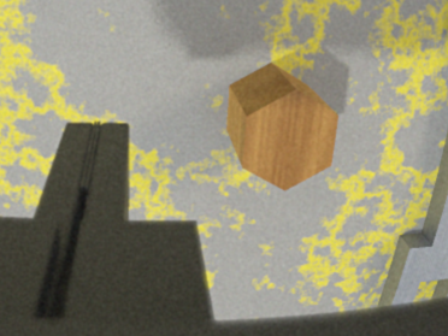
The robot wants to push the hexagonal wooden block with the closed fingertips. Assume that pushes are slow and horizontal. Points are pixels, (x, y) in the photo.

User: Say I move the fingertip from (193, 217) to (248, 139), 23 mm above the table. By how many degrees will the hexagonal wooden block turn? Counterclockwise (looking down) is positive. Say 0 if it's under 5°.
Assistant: -29
